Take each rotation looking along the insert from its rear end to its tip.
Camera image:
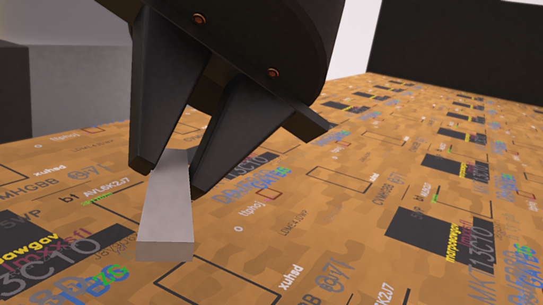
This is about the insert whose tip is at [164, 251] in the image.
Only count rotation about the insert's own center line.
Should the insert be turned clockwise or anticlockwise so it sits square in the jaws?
anticlockwise
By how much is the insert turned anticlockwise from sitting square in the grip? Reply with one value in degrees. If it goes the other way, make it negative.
-28
